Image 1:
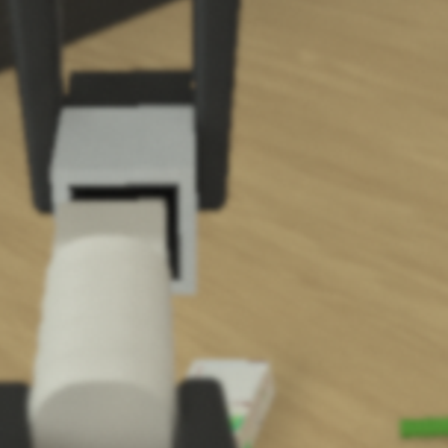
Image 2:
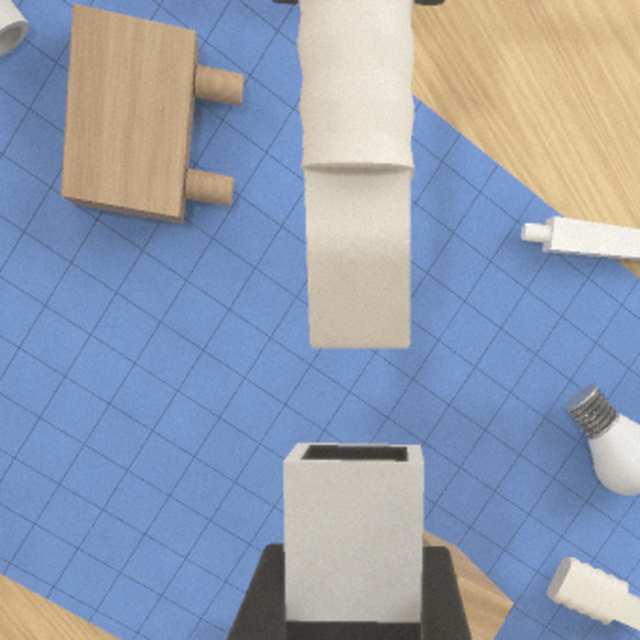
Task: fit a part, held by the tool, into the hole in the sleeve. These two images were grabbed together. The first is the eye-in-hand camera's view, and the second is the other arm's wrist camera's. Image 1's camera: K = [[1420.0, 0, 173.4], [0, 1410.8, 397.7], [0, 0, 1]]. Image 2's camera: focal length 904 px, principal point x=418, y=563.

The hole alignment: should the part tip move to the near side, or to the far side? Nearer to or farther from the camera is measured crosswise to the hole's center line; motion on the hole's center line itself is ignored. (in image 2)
far side
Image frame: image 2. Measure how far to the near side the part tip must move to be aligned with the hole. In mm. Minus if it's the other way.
-5
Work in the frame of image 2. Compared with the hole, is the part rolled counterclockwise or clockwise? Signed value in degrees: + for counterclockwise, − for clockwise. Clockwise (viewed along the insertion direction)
-1
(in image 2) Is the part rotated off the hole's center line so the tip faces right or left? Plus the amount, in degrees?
1° right
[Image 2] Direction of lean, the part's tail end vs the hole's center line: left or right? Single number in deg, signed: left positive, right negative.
1
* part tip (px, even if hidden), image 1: x=113, y=247
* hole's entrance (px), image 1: x=125, y=233
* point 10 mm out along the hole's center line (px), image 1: x=123, y=275
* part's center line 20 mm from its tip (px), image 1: x=109, y=338
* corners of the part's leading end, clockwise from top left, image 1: x=62, y=203, x=161, y=201, x=162, y=290, x=66, y=291
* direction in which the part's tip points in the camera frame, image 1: [-0.02, -0.51, 0.86]
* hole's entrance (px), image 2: x=356, y=452
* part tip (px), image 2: x=362, y=345
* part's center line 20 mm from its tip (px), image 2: x=359, y=147
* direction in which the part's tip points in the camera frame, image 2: [0.00, 0.96, 0.30]
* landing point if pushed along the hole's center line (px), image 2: x=361, y=458
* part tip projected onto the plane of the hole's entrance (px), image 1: x=117, y=196
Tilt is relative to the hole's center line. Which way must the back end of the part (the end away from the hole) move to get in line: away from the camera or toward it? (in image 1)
Away from the camera
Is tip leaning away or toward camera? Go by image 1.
away
